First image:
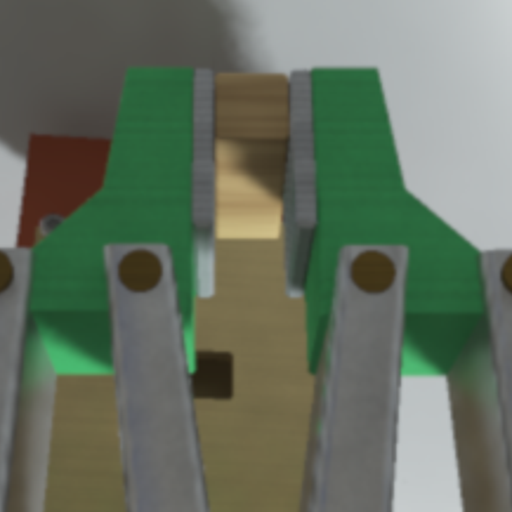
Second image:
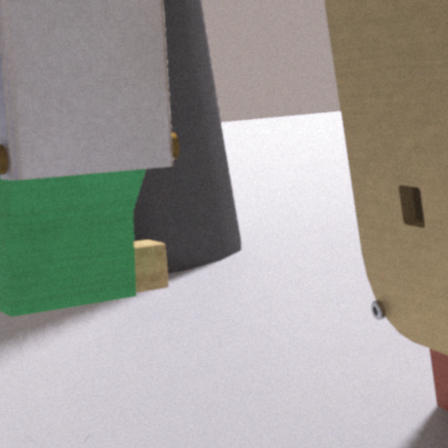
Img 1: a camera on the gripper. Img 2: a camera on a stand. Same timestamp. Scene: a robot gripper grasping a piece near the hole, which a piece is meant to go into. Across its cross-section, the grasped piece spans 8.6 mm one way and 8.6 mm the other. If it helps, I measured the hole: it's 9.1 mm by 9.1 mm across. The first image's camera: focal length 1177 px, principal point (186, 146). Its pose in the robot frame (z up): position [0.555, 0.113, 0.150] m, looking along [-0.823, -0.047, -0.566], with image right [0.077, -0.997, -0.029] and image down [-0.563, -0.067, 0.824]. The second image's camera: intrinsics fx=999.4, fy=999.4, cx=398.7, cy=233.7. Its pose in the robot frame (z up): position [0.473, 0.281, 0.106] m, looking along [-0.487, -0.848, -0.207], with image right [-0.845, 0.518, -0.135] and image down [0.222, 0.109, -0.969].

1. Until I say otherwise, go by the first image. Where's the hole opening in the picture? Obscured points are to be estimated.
(207, 374)

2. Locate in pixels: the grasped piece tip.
(246, 209)

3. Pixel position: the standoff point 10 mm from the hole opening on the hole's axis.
(213, 350)

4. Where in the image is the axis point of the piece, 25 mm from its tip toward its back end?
(251, 118)

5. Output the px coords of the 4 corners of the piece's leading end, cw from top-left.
(214, 181), (277, 181), (279, 239), (214, 239)

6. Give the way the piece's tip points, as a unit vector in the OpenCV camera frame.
[0.02, 0.47, 0.88]

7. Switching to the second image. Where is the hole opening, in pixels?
(411, 206)

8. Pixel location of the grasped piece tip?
(158, 263)

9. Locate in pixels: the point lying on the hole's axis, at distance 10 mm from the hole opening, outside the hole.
(372, 216)

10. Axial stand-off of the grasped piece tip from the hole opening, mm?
57.4 mm

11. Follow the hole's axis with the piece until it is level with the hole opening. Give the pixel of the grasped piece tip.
(410, 201)

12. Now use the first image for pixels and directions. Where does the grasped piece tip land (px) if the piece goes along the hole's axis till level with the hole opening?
(207, 380)

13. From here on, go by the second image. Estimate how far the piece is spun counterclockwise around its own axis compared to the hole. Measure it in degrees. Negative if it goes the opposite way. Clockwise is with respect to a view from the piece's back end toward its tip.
1

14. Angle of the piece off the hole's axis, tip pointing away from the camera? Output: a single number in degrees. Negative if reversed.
7

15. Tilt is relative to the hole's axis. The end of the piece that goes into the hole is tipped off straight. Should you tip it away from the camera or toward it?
toward

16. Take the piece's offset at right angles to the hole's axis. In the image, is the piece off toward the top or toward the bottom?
Top

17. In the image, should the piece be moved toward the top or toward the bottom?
Bottom

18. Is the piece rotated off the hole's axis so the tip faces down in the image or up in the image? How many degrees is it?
down, 5°

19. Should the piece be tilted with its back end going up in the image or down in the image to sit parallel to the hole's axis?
down

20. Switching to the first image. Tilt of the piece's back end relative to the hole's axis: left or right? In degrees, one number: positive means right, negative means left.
-4

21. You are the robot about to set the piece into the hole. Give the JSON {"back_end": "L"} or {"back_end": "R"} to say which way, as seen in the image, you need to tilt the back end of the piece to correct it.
{"back_end": "R"}
